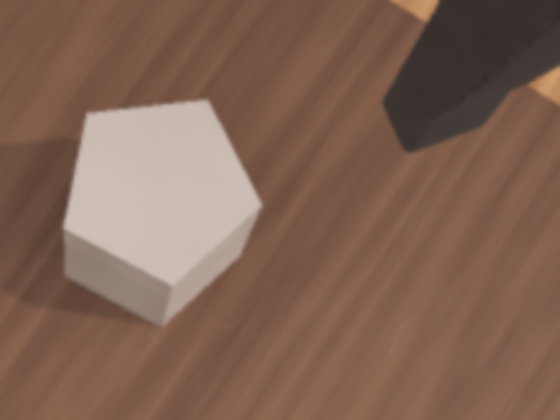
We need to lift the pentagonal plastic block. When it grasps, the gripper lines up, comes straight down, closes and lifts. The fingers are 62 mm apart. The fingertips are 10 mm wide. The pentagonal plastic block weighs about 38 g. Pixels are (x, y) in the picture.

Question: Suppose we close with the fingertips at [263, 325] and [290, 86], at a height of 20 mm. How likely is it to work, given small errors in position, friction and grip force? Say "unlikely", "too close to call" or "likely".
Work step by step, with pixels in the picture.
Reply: Way in: clear.
The fingers overlap it by 9 mm from their tips.
They only catch its edge, so the first finger pushes it aside.
Answer: unlikely
